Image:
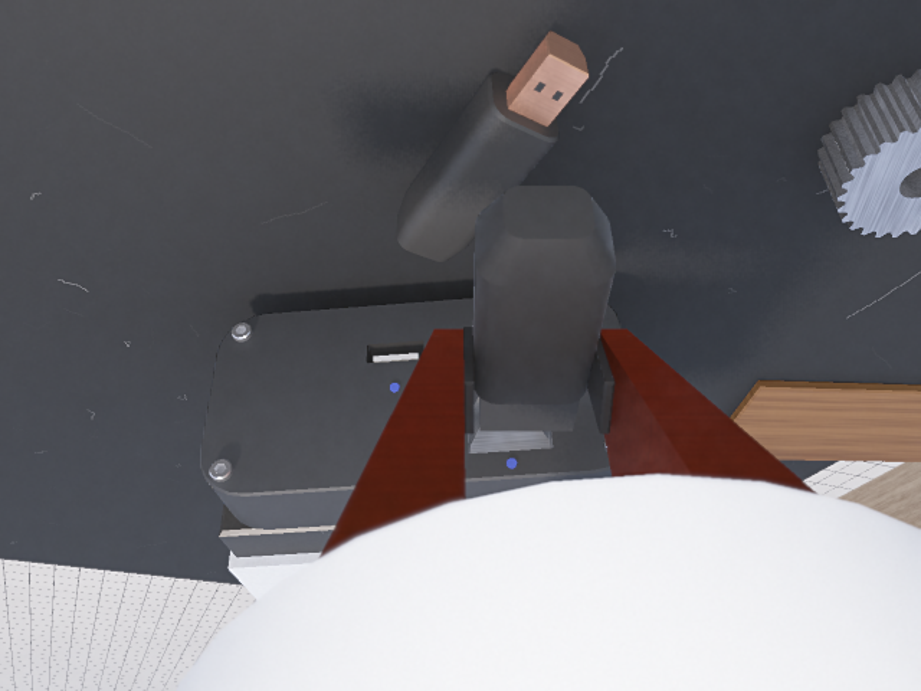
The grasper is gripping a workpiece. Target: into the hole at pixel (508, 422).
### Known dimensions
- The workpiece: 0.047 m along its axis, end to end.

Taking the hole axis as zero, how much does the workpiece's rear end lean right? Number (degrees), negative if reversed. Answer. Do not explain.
4.4

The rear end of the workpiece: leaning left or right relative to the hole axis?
right

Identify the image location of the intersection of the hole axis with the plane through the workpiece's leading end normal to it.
(505, 373)

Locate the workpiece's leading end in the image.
(524, 401)

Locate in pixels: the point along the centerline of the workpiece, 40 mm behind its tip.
(543, 248)

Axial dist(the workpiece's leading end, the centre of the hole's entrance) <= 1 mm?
no

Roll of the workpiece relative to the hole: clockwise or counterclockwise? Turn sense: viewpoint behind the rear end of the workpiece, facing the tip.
clockwise

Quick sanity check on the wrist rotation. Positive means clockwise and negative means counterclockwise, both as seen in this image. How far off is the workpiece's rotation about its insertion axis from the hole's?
2.0°

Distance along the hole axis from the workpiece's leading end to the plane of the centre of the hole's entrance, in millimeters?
18 mm

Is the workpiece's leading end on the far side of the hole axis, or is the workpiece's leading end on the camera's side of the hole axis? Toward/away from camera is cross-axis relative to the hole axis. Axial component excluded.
camera's side

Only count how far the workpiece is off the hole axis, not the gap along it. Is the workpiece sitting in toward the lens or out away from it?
in

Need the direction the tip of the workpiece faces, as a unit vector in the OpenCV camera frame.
[0.00, 0.58, 0.82]

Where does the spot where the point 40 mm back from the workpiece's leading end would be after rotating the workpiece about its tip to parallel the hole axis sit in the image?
(520, 251)

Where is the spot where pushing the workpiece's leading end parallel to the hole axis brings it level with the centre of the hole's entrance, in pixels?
(525, 449)

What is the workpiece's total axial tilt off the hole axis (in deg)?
4.5°
